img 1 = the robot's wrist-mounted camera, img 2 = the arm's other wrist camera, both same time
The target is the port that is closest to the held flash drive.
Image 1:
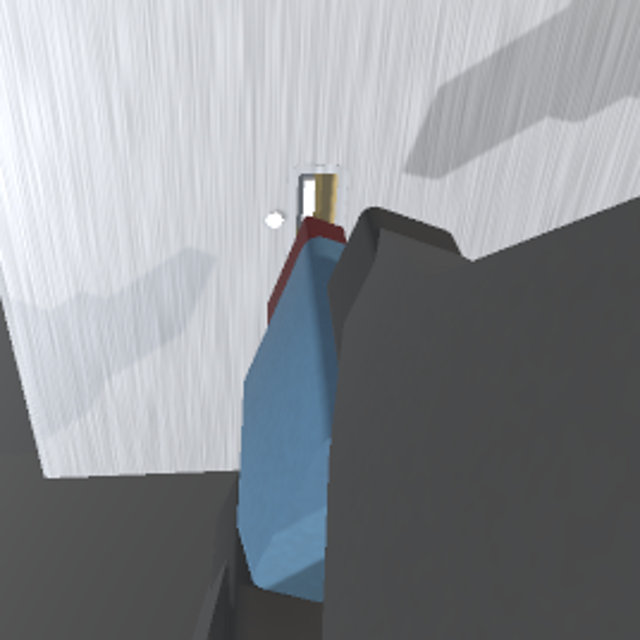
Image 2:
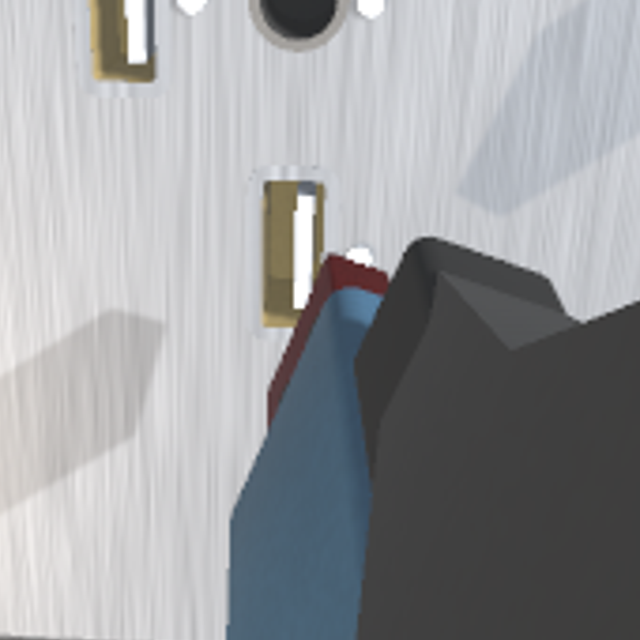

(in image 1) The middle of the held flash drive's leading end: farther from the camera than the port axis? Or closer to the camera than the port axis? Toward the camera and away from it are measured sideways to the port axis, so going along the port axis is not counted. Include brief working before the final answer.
Image 1: tip at (304, 266), port at (315, 217)
Image 2: tip at (325, 333), port at (292, 256)
Let g be the gap along the axis, d the offset away from image 1's camera, and s the offset to the right in image 1
s ≈ -2.5 mm
In image 1 it looks 4.9 mm out along the axis: 0.51 g + 0.86 d + 0.02 s = 4.9
In image 2 it looks 5.1 mm out along the axis: 0.32 g - 0.9 d + 0.29 s = 5.1
Solving: g = 12.9 mm, d = -1.9 mm
Answer: closer

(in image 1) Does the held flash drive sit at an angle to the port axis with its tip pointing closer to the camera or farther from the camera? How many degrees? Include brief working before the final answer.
Tip at (304, 266)
30 mm back along its center line: (322, 455)
If it were straight, that would be at (346, 481)
The difference has a component of 28.6 px closer to the camera
At about 8.79 px/mm, that's 28.6 / 8.79 = 3.3 mm
Its back end leans asin(3.3 / 30) = 6° that way, so its tip points farther from the camera
Answer: 6° farther

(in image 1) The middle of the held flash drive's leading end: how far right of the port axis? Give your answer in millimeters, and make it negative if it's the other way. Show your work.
Tip at (304, 266), port at (315, 217)
Gap along the axis ≈ 12.9 mm
Pushed straight in, it lands at (293, 209)
Its miss has a component of 20.1 px left
Scale that way ≈ 8.01 px/mm
Offset = 20.1 / 8.01 = 2.5 mm
Answer: -2.5

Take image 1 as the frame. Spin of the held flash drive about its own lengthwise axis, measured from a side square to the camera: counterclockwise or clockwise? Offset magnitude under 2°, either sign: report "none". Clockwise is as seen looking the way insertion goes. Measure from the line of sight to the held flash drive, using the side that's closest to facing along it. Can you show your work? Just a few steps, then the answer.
Across its tip, its midline runs from (285, 260) to (323, 272)
Square to the camera, that would run from (284, 268) to (324, 264)
So it's rolled about 27° clockwise
Answer: clockwise

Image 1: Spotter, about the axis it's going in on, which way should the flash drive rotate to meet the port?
Counterclockwise

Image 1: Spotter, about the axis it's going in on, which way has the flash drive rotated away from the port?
Clockwise
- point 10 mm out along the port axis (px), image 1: (326, 261)
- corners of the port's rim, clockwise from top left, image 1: (298, 173), (338, 173), (331, 258), (294, 259)
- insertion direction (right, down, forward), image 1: [-0.06, -0.57, 0.82]
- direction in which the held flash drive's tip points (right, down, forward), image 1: [0.00, -0.49, 0.87]
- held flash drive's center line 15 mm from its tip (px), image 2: (338, 454)
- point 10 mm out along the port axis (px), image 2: (286, 301)
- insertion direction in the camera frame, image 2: [0.07, -0.40, 0.91]
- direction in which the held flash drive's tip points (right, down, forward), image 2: [0.00, -0.49, 0.87]
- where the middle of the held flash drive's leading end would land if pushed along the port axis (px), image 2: (327, 272)

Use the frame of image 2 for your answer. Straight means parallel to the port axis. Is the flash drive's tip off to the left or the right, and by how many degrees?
The left, 4°

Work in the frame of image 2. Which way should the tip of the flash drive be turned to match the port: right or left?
Right
